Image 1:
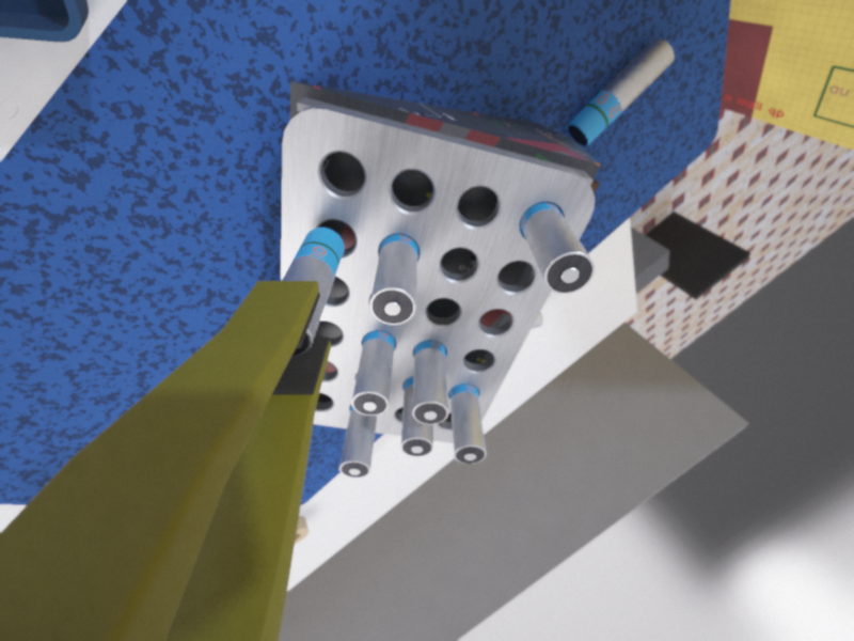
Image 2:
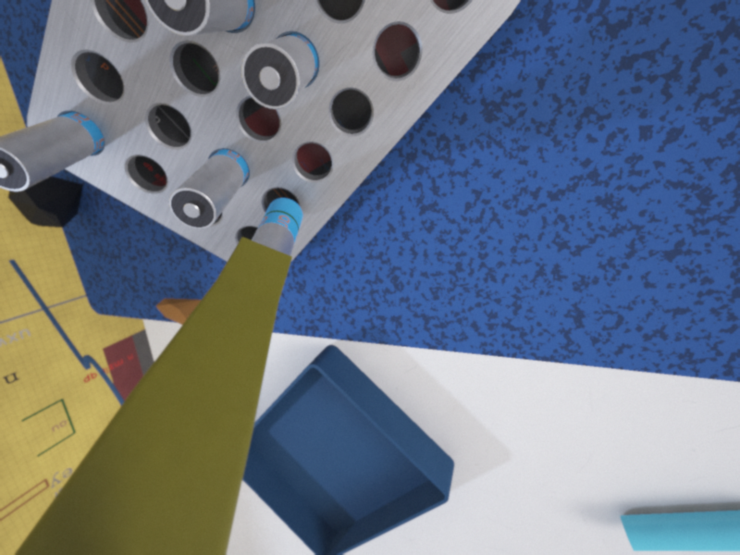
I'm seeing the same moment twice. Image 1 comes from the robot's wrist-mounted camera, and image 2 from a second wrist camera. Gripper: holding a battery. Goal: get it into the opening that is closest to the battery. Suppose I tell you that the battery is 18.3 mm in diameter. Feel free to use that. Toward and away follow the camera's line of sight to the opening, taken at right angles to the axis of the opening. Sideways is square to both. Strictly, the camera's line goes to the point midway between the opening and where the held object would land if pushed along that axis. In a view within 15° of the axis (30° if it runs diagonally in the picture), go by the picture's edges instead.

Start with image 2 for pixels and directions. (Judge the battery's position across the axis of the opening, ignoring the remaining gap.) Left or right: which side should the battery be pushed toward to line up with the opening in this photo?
left
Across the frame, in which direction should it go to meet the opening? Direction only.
left
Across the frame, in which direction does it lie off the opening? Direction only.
right
